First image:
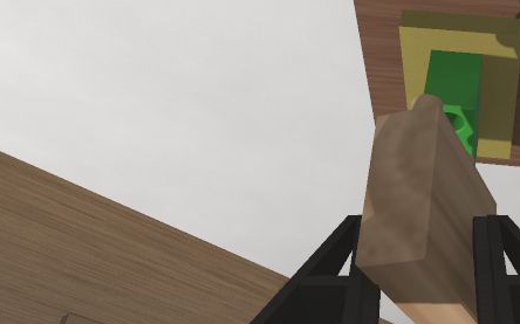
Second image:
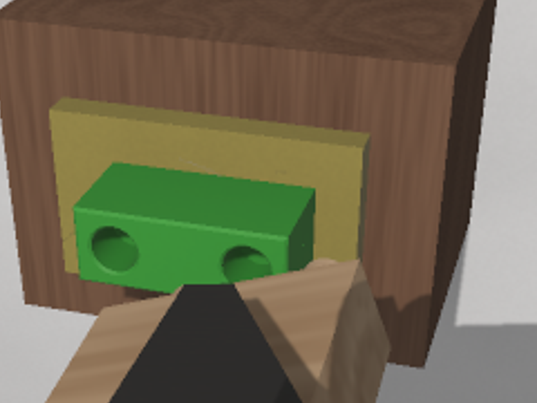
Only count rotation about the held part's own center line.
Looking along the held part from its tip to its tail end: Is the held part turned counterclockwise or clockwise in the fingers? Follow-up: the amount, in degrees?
Clockwise, 22 deg
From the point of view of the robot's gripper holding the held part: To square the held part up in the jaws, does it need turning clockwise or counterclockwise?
Clockwise
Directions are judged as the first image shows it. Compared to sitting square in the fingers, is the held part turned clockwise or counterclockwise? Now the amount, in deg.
Counterclockwise, 22 deg
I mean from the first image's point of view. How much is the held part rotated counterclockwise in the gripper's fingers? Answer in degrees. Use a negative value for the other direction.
+22
